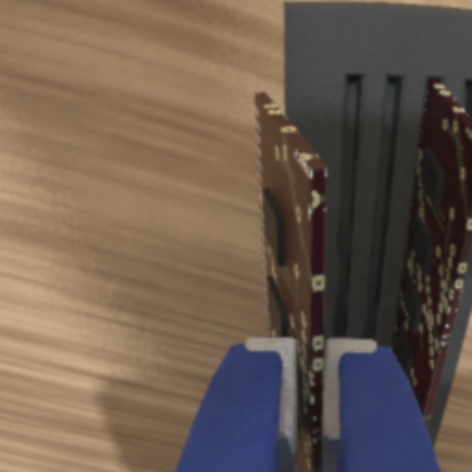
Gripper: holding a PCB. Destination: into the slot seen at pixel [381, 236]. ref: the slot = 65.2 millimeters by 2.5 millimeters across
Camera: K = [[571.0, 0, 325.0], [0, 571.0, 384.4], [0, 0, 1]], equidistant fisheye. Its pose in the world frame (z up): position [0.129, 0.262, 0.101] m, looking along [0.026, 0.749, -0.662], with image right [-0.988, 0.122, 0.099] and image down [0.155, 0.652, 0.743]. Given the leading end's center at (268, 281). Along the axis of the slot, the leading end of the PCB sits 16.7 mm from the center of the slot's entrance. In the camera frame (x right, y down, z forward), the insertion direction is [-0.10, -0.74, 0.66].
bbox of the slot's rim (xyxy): [364, 79, 403, 352]
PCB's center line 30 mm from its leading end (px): (312, 402)
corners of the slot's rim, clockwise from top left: (388, 79), (403, 79), (374, 351), (364, 352)
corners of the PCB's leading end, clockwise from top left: (254, 100), (265, 99), (280, 411), (272, 412)
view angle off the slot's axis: 35 degrees
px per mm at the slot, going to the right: 5.1
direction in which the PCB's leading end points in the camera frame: [-0.27, -0.66, 0.71]
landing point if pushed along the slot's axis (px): (266, 228)
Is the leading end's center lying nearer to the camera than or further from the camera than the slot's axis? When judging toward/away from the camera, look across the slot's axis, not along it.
nearer
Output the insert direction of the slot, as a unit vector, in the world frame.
[0.00, 0.00, -1.00]
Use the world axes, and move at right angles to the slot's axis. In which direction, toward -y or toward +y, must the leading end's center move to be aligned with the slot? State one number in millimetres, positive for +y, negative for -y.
6
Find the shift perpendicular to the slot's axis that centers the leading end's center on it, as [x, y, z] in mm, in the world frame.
[-21.8, 6.0, 0.0]
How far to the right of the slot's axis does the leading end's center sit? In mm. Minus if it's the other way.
-22
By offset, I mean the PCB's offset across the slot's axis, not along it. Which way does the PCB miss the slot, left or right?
left
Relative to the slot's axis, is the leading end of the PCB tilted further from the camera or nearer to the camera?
further
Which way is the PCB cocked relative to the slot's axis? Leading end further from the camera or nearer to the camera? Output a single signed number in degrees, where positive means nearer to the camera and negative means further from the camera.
-4
